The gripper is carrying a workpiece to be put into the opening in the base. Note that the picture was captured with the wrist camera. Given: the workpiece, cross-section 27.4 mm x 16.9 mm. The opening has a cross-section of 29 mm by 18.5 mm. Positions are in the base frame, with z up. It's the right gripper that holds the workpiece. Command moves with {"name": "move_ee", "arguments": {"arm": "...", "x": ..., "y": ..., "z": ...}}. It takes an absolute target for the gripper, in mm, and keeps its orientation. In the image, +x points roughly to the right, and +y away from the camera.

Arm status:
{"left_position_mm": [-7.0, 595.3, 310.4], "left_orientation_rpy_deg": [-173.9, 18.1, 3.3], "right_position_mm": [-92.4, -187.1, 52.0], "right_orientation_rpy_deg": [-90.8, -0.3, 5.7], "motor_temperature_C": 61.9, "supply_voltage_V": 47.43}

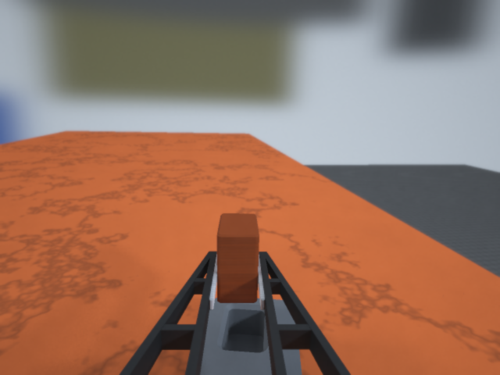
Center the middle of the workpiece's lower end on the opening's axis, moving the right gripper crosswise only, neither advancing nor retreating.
{"name": "move_ee", "arguments": {"arm": "right", "x": -88.5, "y": -186.5, "z": 52.0}}
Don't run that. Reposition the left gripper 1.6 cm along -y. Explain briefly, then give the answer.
Now at [-7.0, 595.3, 310.4]
Move by [0.0, -16.0, 0.0]
x: -7.0 + 0.0 = -7.0
y: 595.3 - 16.0 = 579.3
z: 310.4 + 0.0 = 310.4
=> {"name": "move_ee", "arguments": {"arm": "left", "x": -7.0, "y": 579.3, "z": 310.4}}
